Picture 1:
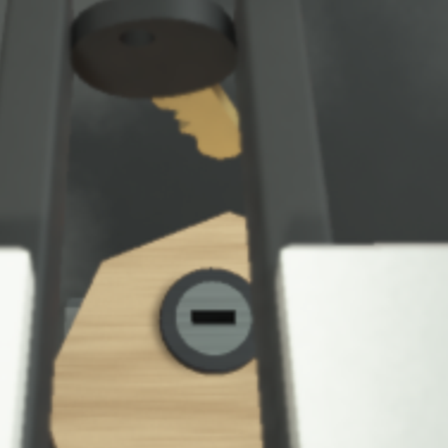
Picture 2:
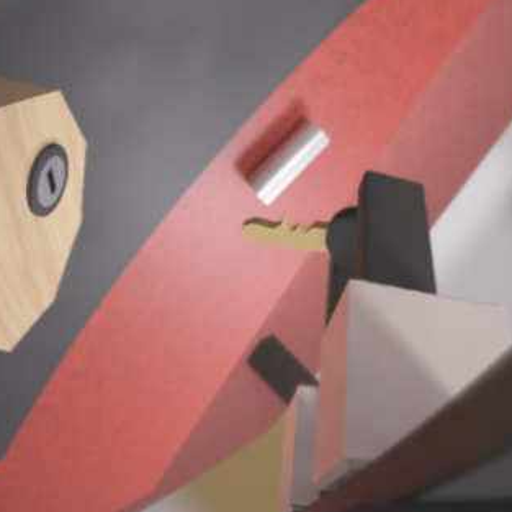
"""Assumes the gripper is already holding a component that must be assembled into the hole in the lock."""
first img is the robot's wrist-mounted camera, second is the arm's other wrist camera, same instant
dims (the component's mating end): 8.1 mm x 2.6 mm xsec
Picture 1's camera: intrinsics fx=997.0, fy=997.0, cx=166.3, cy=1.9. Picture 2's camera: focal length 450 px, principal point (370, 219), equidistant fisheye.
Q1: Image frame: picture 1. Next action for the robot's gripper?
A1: Swing the component's tail end 18° right and 10° away from the camera, pivoting on its tip. Shift the component 0.8 mm right and 2.5 mm towards the camera. Then push it straight in.
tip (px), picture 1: (226, 149)
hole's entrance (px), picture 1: (213, 317)
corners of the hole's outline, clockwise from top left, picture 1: (190, 310), (235, 309), (236, 324), (191, 325)
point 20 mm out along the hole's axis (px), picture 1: (218, 272)
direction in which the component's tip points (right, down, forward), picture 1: [0.32, 0.49, 0.81]
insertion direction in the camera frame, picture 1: [-0.01, 0.63, 0.77]
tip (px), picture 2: (244, 227)
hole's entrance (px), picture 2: (51, 181)
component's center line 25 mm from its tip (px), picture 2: (338, 238)
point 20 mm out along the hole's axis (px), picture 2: (112, 199)
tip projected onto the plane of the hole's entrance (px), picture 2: (55, 174)
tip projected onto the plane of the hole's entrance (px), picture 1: (210, 304)
